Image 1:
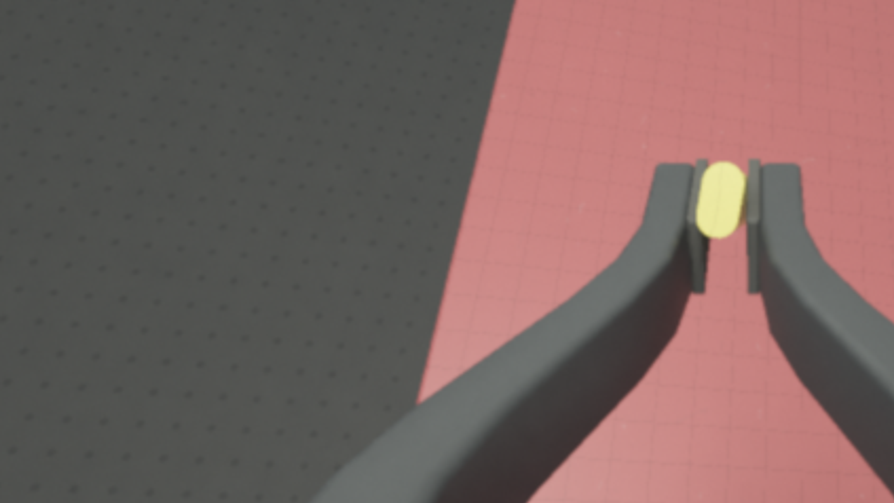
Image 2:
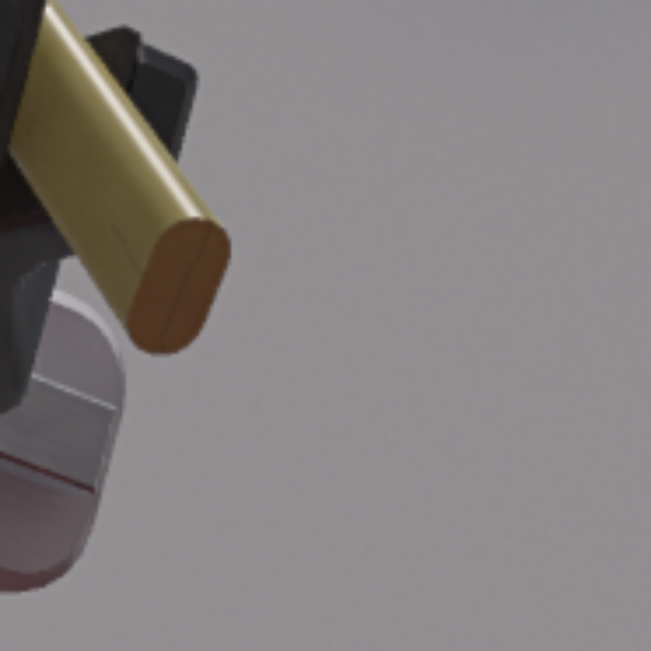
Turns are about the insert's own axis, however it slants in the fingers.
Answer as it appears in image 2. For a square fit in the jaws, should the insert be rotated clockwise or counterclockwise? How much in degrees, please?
Clockwise, 10°

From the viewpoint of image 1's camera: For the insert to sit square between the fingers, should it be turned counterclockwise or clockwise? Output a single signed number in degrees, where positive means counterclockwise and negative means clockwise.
10

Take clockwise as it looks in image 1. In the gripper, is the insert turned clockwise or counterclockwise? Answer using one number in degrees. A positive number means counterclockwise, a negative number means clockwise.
-10
